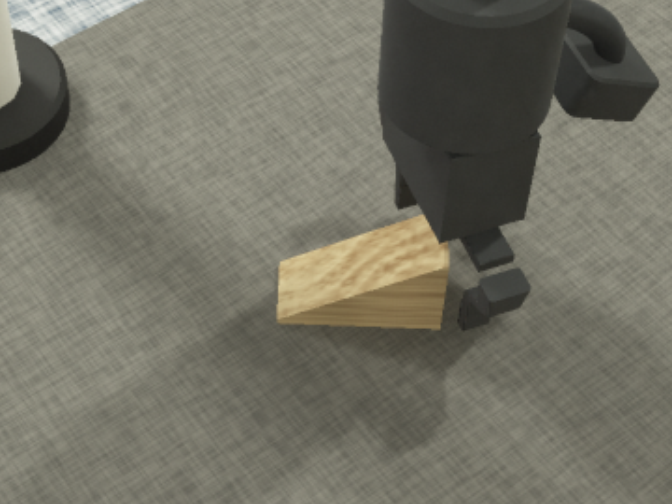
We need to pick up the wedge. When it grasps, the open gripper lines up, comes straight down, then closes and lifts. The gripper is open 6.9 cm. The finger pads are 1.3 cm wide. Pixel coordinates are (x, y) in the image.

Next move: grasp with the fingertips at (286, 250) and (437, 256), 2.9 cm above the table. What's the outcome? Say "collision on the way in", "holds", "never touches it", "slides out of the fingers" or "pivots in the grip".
collision on the way in
